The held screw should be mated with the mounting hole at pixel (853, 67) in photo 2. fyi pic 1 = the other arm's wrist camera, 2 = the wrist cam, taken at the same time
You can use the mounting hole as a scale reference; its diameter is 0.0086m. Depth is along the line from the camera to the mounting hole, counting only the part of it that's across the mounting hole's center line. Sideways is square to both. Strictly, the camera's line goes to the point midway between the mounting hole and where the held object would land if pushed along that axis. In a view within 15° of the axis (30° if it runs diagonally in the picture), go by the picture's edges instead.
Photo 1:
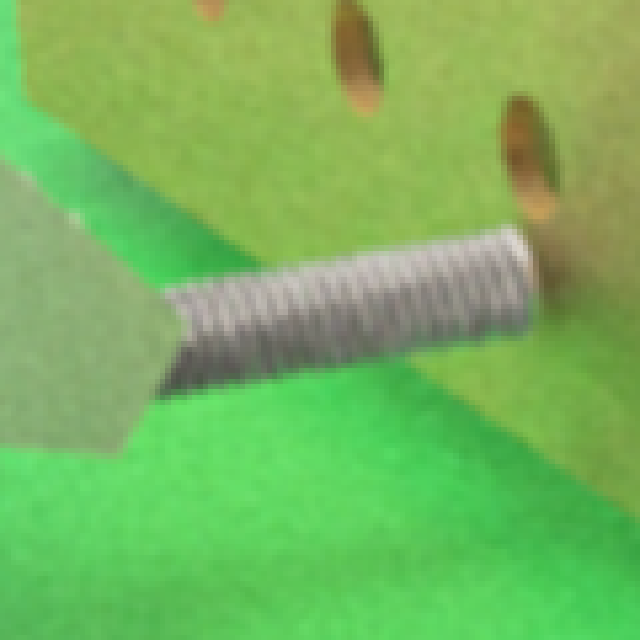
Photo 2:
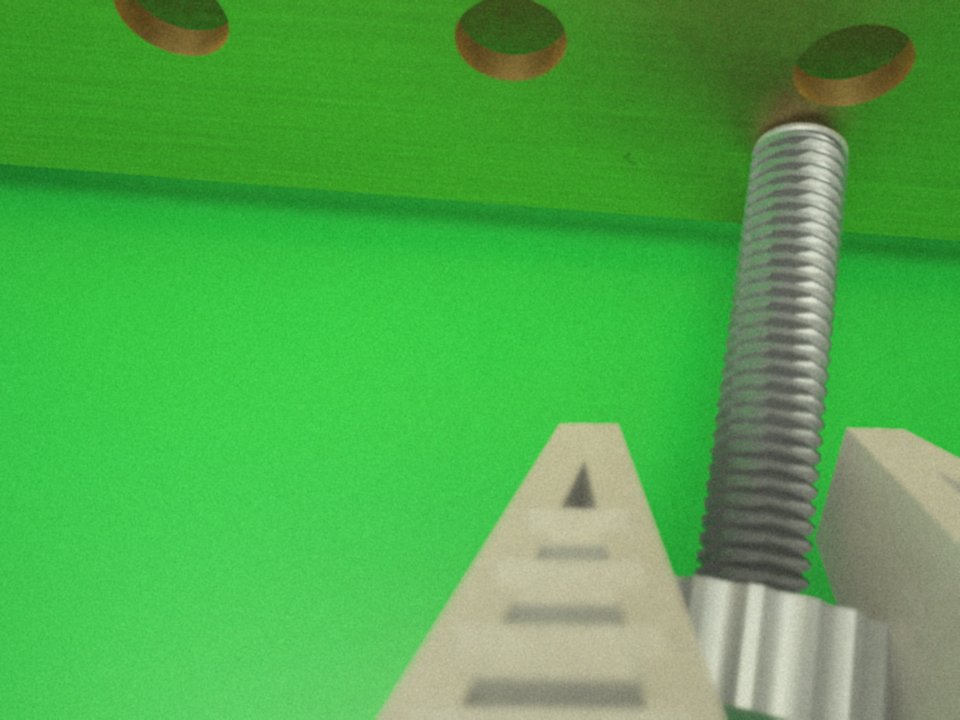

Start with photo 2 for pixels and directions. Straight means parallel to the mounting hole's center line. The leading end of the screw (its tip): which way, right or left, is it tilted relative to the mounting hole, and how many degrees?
Right, 8.3°

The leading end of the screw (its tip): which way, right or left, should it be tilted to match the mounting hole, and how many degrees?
Left, 8.3°

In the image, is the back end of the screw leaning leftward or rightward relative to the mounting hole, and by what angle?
Leftward, 8.3°

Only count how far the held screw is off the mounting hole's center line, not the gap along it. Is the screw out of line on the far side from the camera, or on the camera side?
On the far side from the camera, 8.2 mm.

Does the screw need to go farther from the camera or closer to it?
Closer to the camera, by 8.2 mm.

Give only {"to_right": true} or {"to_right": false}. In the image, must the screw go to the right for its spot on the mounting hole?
{"to_right": true}
